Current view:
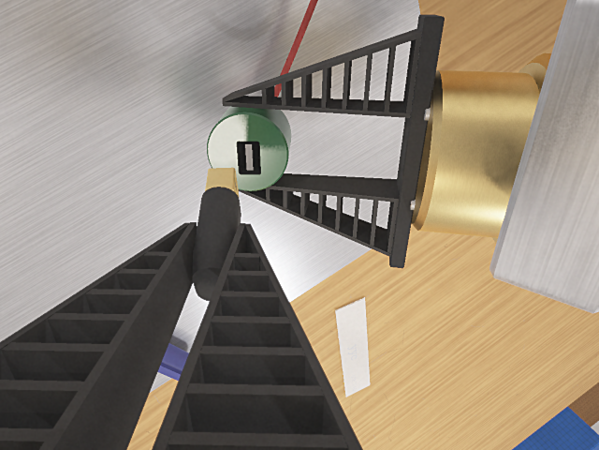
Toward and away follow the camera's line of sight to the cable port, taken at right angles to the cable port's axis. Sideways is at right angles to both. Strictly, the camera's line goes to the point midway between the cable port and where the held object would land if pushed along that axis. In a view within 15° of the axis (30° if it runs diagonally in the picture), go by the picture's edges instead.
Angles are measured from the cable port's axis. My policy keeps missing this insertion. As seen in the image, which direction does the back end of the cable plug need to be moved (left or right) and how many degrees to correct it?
Left, 12 degrees
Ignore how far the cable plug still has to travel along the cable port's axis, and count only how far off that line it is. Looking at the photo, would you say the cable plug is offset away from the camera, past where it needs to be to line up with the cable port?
No
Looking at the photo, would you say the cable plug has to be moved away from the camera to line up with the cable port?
Yes
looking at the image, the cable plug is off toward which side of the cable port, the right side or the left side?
the left side
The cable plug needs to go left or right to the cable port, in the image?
Right
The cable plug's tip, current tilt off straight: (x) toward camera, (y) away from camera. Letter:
x
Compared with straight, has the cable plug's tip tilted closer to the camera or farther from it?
Closer to the camera.
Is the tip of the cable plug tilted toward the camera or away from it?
toward
